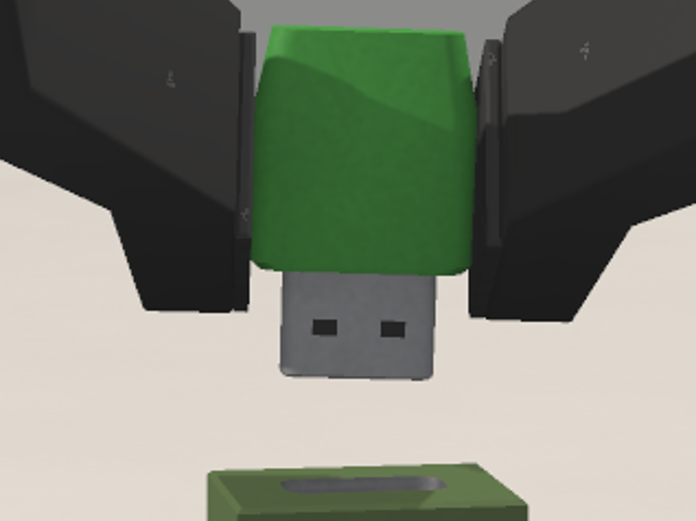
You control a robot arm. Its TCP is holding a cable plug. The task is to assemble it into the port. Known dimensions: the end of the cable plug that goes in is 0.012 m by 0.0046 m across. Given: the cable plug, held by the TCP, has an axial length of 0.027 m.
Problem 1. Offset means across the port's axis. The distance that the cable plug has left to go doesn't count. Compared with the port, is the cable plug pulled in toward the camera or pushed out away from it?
Pushed out

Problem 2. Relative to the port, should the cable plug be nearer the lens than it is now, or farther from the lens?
Nearer

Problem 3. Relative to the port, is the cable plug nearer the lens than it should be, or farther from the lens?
Farther

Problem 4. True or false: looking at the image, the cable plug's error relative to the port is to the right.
False

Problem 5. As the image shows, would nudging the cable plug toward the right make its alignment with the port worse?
No
